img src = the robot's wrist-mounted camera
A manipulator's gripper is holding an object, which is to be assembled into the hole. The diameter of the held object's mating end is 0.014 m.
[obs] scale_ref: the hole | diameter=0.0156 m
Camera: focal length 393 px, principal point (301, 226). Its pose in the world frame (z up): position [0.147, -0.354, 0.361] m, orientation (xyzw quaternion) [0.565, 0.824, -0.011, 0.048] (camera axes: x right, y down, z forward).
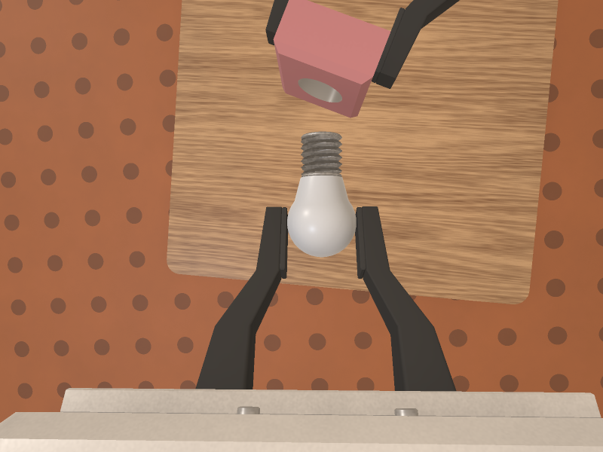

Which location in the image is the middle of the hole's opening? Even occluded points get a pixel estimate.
(320, 90)
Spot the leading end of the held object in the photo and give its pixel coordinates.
(321, 136)
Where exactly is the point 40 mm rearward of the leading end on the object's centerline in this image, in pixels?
(321, 255)
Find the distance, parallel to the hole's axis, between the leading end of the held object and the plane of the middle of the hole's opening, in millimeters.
13.1 mm
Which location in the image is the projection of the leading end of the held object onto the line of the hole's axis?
(305, 127)
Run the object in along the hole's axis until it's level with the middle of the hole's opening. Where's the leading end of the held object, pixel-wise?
(335, 99)
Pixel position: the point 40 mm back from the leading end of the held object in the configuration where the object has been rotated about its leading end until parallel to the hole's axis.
(277, 247)
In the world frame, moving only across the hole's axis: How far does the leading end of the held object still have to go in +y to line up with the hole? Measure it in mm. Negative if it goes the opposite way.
-5.5
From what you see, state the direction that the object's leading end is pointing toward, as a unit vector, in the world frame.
[-0.93, -0.36, -0.04]
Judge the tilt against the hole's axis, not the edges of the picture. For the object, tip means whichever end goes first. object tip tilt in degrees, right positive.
-22
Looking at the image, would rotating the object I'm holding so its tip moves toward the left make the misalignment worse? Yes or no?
Yes
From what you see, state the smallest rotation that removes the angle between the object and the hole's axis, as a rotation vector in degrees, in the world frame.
[2, -2, -21]
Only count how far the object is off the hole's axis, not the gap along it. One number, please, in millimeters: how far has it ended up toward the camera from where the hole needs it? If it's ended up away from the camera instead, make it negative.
-2.1 mm
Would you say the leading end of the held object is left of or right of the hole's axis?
Right
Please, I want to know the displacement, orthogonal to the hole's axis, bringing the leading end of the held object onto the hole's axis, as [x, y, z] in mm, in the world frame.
[-0.2, -5.5, 2.8]
